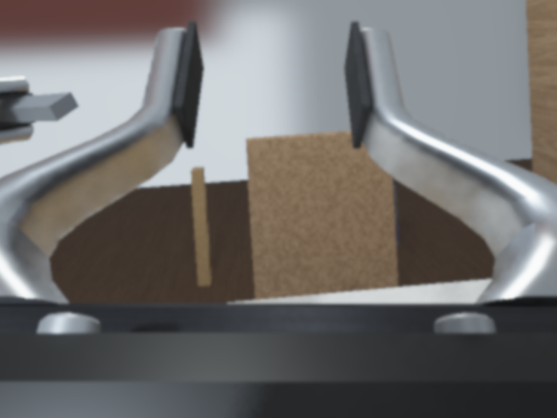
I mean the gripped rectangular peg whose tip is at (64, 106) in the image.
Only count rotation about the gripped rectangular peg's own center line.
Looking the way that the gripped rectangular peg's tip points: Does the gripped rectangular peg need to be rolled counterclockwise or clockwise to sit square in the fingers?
counterclockwise
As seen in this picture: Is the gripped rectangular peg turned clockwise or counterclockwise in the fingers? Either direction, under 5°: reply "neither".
counterclockwise
